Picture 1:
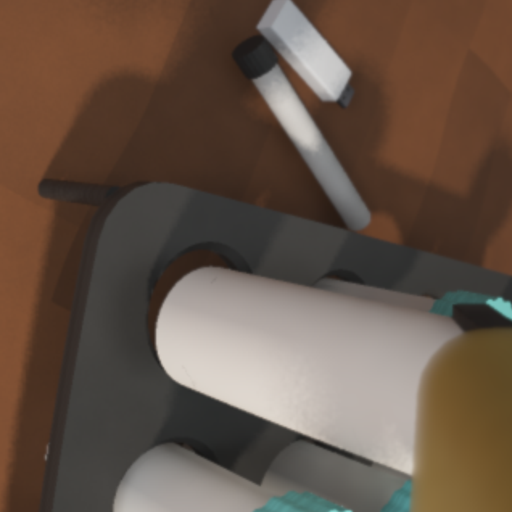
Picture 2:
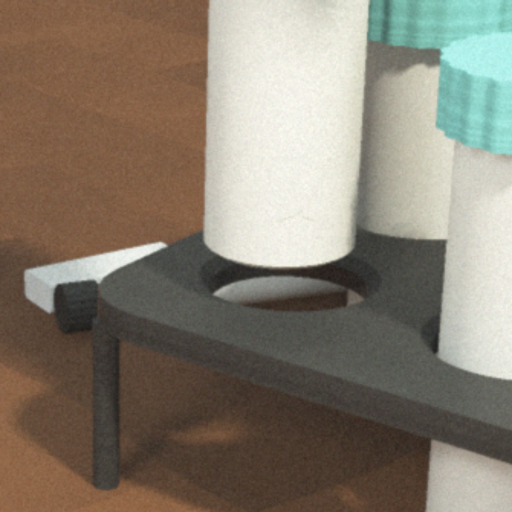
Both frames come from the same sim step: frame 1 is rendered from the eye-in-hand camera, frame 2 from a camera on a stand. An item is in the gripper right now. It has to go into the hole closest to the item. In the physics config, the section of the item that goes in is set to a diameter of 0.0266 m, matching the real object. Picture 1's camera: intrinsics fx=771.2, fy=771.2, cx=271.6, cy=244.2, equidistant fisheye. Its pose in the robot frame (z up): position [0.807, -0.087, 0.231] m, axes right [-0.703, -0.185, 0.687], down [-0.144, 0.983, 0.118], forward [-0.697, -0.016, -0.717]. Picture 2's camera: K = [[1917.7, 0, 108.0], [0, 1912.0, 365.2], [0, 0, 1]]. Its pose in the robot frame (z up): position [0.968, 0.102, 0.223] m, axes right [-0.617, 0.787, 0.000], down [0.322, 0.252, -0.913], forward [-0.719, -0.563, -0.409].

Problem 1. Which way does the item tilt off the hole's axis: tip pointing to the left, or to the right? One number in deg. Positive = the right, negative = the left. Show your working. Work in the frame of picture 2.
Tip at (279, 244)
30 mm back along its center line: (285, 79)
If it were straight, that would be at (285, 79)
The difference has a component of 0.0 px to the left
At about 5.9 px/mm, that's 0.0 / 5.9 = 0.0 mm
Its tail end leans asin(0.0 / 30) = 0° that way
=> 0

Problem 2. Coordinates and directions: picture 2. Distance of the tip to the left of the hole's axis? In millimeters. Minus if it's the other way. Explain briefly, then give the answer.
Tip at (279, 244), hole at (289, 276)
Gap along the axis ≈ 8.8 mm
Pushed straight in, it lands at (277, 290)
Its miss has a component of 11.6 px to the left
Scale that way ≈ 5.58 px/mm
Offset = 11.6 / 5.58 = 2.1 mm
=> 2.1

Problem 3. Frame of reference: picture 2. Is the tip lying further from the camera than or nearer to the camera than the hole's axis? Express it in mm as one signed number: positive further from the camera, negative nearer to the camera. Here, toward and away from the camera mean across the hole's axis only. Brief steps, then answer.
Picture 2: tip at (279, 244), hole at (289, 276)
Picture 1: tip at (203, 326), hole at (205, 313)
Let g be the gap along the axis, d the offset away from picture 2's camera, and s the offset to the right in picture 2
s ≈ -2.1 mm
In picture 2 it looks 5.6 mm out along the axis: 0.93 g + 0.36 d = 5.6
In picture 1 it looks 3.0 mm across the axis (down is positive): -0.64 d + 0.76 s = 3.0
Solving: g = 8.8 mm, d = -7.2 mm
=> -7.2
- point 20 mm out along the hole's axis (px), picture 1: (264, 330)
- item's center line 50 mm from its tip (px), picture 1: (386, 382)
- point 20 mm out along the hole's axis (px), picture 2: (293, 172)
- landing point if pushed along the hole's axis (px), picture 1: (179, 319)

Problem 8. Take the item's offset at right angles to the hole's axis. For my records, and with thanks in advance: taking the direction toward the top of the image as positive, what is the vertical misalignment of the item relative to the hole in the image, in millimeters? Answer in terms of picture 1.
-3.0 mm
